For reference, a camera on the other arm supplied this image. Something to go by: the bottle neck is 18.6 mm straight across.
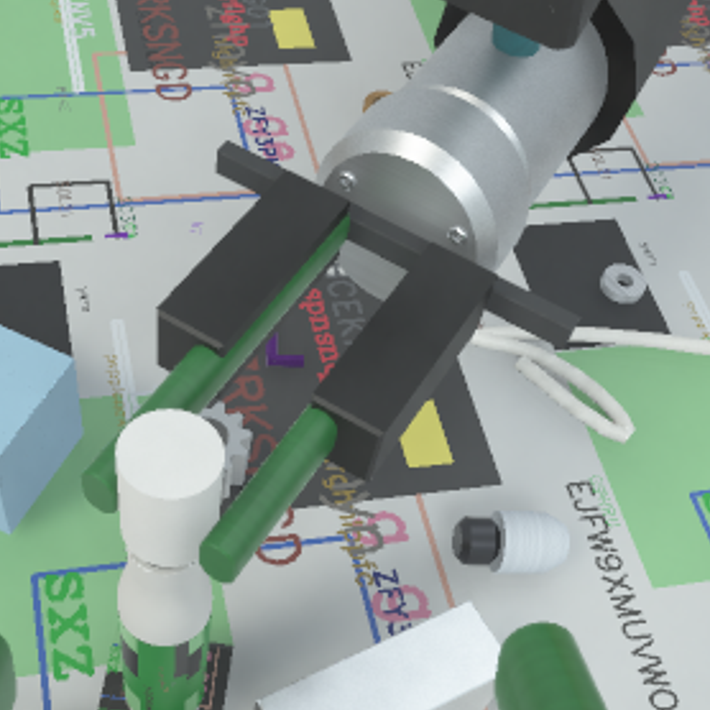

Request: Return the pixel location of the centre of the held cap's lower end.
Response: (169, 525)
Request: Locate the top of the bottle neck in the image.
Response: (165, 540)
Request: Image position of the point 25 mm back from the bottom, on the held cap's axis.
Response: (170, 464)
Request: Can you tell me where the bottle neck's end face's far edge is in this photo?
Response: (165, 507)
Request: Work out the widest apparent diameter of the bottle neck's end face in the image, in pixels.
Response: 78 px
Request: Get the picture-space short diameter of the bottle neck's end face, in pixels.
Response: 67 px
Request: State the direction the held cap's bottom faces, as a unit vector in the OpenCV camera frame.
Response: [-0.08, 0.47, 0.88]
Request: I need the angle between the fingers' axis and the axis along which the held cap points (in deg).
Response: 90°
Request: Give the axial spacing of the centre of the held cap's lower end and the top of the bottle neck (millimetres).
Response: 7.8 mm
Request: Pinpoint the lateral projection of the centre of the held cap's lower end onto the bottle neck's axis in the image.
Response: (165, 523)
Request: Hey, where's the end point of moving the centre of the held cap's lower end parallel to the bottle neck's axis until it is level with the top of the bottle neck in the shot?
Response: (169, 542)
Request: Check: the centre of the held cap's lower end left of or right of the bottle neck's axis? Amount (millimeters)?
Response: Right, 0.9 mm
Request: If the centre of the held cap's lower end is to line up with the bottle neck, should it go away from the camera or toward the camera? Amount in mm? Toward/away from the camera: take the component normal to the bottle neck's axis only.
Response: Away, 0.4 mm
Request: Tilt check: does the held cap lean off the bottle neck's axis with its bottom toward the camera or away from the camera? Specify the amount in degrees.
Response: 0°
